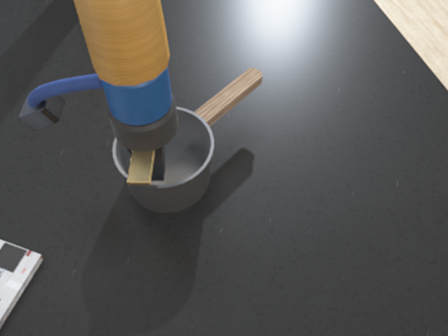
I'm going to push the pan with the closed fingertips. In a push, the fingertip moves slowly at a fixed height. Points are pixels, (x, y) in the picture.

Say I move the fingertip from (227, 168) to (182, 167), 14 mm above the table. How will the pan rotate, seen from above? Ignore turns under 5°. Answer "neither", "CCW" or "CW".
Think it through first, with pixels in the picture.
In the picture, it goes mostly left.
The center of mass is at (171, 160). Projected to the push's height, it's at (172, 166).
The push's line passes through the center of mass.
Pushing left, through the center of mass, slides it with almost no turn.
Answer: neither
